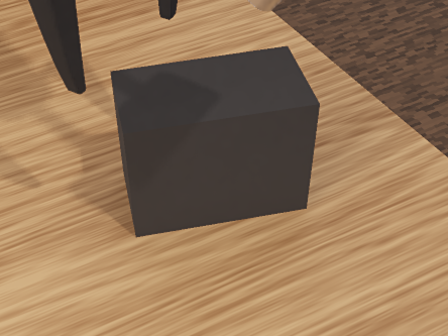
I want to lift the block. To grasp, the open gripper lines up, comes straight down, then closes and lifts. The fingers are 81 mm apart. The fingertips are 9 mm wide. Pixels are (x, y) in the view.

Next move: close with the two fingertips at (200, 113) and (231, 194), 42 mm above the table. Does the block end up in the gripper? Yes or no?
Yes
